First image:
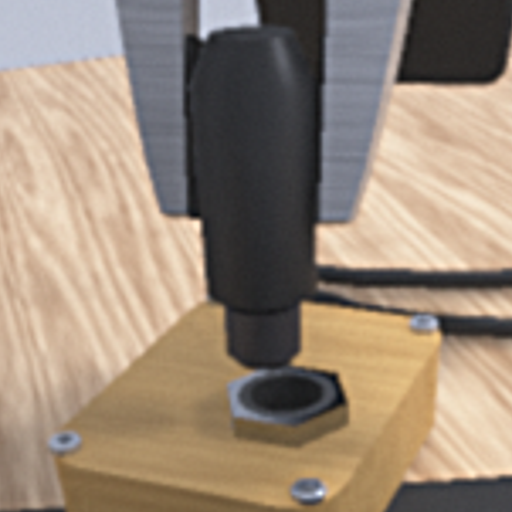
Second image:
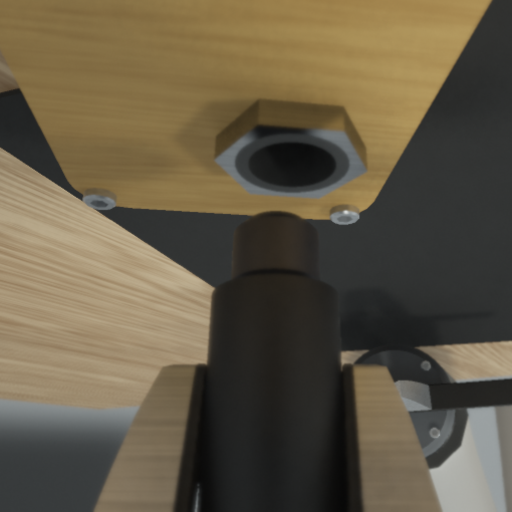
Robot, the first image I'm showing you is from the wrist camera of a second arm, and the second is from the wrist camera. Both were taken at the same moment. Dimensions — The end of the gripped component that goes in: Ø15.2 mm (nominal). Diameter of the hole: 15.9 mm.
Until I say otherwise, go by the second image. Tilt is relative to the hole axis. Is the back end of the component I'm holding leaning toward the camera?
Yes.
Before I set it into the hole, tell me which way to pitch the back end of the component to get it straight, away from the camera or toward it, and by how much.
Away from the camera by 3°
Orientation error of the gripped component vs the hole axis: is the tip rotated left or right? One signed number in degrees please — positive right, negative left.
0
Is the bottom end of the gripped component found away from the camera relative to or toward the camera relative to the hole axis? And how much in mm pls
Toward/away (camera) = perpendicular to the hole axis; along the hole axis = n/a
Away, 4.9 mm
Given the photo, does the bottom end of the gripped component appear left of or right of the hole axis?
Left
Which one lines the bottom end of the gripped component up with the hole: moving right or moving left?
Right
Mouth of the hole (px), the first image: [286, 393]
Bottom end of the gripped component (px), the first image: [264, 360]
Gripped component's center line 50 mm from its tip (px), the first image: [252, 65]
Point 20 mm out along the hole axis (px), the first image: [281, 298]
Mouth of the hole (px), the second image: [292, 165]
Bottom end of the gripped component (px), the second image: [276, 225]
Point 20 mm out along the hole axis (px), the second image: [291, 271]
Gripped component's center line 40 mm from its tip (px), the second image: [273, 463]
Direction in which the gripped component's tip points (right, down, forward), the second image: [-0.01, -0.90, 0.44]
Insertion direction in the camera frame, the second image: [0.00, -0.92, 0.39]
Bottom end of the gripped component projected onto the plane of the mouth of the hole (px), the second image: [277, 178]
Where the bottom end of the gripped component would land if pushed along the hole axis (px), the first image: [267, 403]
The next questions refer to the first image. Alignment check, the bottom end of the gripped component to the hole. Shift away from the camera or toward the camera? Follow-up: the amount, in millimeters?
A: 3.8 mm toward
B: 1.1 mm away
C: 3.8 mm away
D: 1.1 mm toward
C
